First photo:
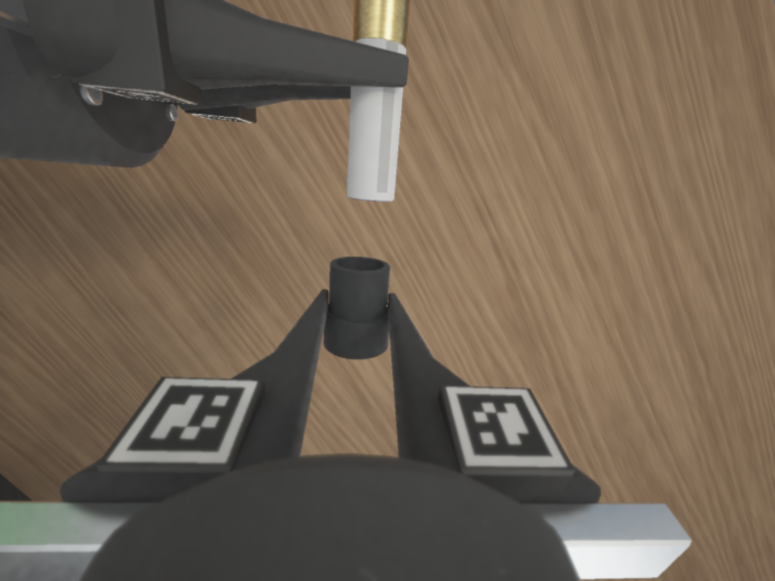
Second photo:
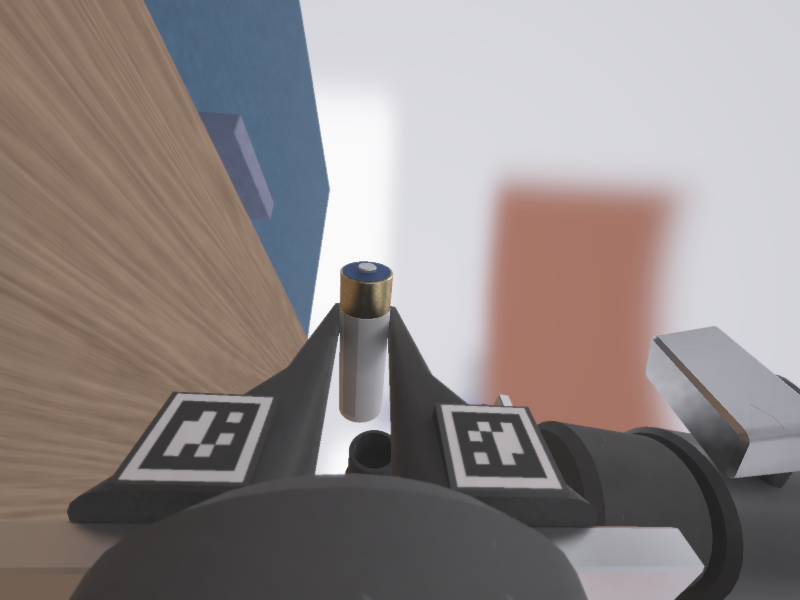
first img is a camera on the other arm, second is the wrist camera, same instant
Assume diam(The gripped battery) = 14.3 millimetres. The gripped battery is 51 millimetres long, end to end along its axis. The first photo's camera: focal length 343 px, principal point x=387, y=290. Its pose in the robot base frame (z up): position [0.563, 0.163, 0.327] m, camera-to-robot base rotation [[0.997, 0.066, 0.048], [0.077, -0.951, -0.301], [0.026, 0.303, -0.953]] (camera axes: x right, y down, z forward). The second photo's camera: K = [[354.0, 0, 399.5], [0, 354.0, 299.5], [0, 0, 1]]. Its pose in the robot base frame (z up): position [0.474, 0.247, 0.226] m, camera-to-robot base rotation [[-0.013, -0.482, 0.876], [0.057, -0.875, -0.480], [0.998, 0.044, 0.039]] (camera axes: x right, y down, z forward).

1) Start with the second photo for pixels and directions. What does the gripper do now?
Move the gripped battery 5.8 mm right and 1.9 mm closer to the camera. Then slide it straight in.
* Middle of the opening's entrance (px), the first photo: x=360, y=263
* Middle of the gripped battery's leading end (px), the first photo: x=370, y=199
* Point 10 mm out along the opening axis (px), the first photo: x=362, y=230
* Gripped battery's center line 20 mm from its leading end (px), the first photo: x=374, y=126
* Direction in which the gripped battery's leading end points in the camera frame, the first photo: [-0.08, 0.94, 0.33]
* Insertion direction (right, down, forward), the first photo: [-0.08, 0.94, 0.33]
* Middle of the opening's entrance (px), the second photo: x=374, y=449
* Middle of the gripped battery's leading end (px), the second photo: x=360, y=406
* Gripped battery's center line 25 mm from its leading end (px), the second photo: x=363, y=346
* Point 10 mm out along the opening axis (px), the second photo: x=376, y=430
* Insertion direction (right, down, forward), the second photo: [-0.09, 0.87, 0.48]
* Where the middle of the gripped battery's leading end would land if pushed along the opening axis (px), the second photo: x=358, y=444
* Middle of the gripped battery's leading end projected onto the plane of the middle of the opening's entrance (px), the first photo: x=366, y=259
